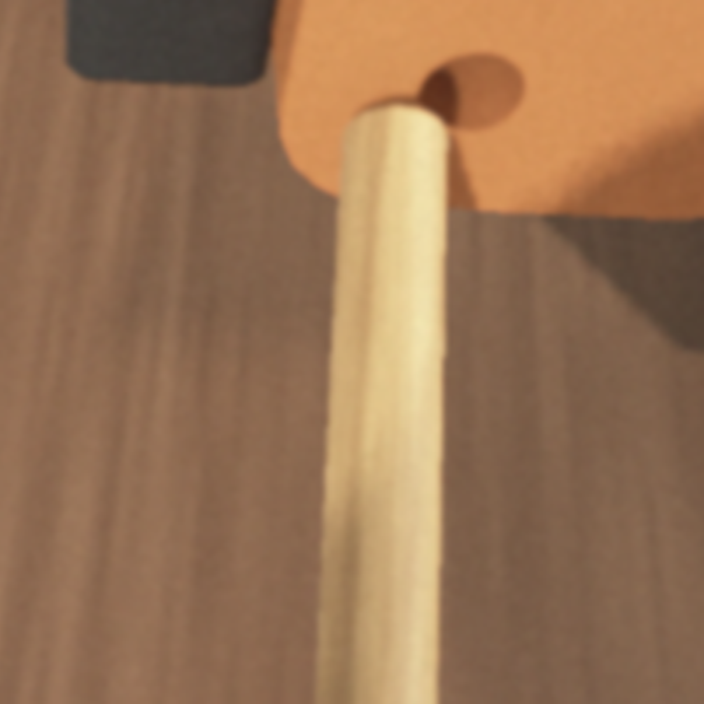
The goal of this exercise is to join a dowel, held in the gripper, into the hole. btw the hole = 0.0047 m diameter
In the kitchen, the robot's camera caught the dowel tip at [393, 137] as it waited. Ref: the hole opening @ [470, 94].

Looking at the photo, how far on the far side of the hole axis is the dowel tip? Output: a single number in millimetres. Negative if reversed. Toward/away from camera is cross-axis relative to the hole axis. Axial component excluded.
0.3
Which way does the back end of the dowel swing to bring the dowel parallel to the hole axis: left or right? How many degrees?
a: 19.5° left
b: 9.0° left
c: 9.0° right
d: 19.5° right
c
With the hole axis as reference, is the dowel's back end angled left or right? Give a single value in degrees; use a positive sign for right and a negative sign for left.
-9.0
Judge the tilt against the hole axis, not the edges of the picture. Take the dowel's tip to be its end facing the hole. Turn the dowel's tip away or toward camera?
away
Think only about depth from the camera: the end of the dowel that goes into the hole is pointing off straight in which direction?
Toward the camera
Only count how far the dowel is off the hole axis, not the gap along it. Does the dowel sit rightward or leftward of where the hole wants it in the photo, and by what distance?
Leftward, 3.6 mm
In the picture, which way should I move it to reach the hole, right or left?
right
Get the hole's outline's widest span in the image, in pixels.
111 px
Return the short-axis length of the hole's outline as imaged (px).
79 px
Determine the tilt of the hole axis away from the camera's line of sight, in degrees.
41.8°
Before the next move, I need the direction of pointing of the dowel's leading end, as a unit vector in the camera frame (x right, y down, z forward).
[0.14, -0.89, 0.44]
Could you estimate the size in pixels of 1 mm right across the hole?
23.5
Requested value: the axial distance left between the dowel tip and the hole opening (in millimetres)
1.4 mm
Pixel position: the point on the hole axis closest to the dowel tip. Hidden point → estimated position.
[474, 115]
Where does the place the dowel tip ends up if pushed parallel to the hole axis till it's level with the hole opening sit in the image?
[390, 116]
